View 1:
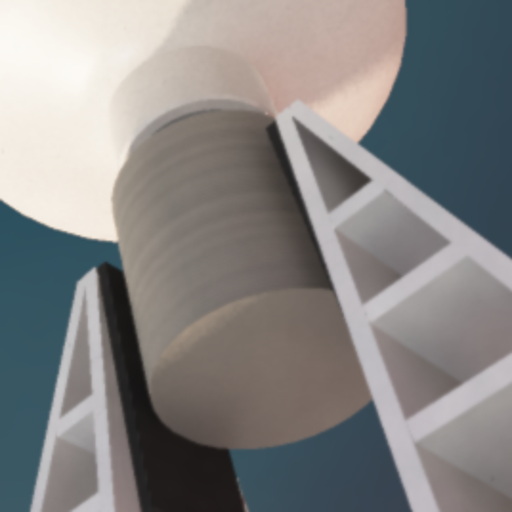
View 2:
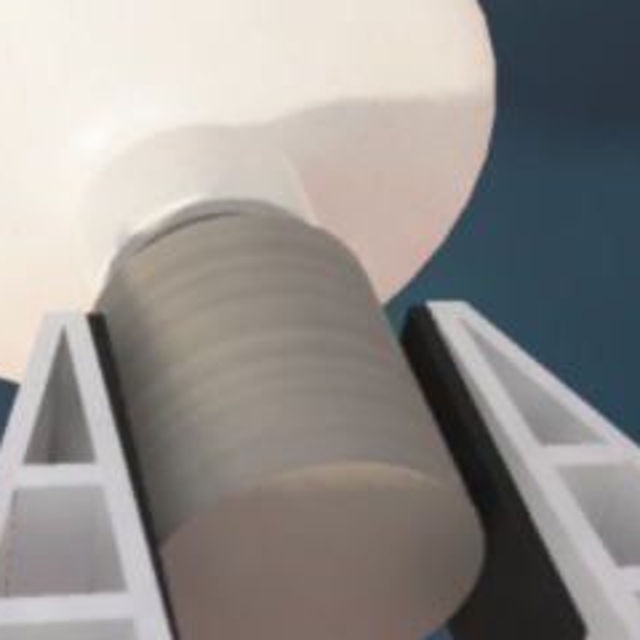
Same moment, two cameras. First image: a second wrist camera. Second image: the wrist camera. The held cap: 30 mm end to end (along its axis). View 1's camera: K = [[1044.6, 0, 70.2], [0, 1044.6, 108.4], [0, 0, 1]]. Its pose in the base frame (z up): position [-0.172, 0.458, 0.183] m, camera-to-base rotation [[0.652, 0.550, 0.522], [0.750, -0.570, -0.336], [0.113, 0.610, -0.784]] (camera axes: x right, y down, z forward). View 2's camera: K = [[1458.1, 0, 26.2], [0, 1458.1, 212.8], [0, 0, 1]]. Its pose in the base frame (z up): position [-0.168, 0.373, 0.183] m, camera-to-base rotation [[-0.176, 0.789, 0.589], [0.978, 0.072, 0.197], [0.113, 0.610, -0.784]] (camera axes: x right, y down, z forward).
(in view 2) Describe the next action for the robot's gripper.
It's lined up and straight, so slide it straight on.
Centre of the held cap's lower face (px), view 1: [214, 190]
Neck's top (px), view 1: [204, 165]
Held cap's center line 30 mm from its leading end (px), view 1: [273, 373]
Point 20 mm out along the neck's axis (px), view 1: [239, 272]
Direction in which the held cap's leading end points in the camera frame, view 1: [-0.11, -0.61, 0.78]
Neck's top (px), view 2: [213, 290]
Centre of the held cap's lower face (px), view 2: [228, 327]
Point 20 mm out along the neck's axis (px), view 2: [262, 439]
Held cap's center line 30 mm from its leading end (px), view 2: [311, 582]
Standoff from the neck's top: 5 mm
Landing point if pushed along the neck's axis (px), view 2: [215, 290]
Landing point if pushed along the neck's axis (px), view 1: [205, 164]
